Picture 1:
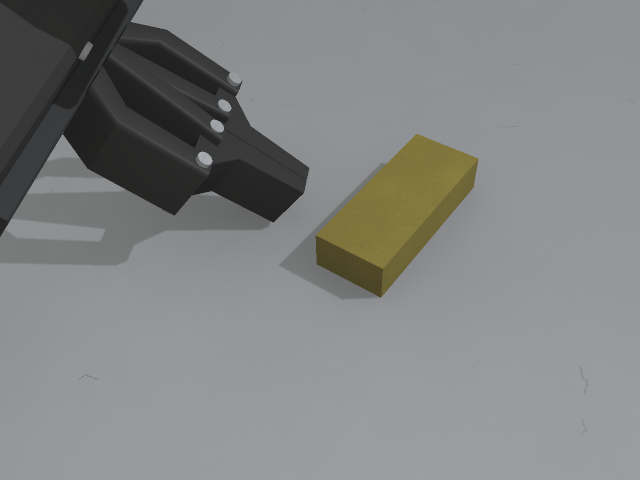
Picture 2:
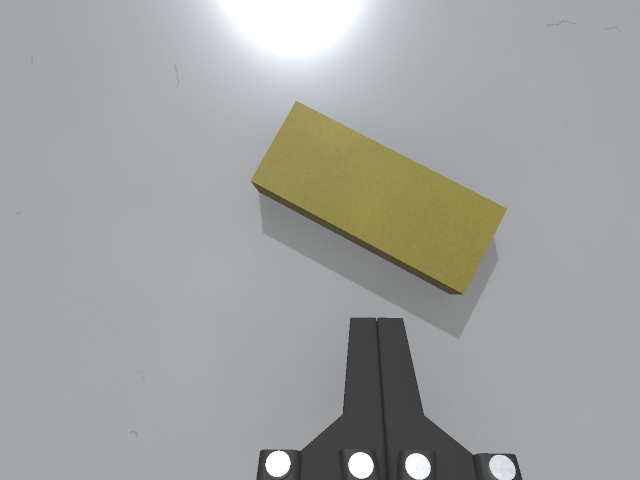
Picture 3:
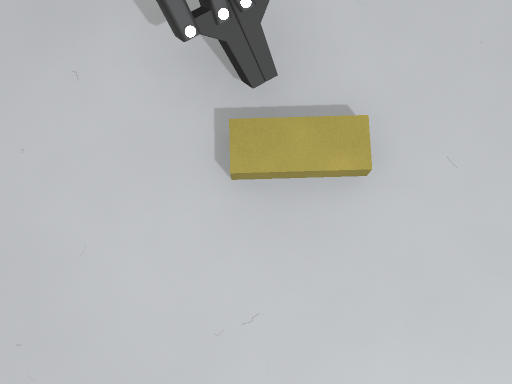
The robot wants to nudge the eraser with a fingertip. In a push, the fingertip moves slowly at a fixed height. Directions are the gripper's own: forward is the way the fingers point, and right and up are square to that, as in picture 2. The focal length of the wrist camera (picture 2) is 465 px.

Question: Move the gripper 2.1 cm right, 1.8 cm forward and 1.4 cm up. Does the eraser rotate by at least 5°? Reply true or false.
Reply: true
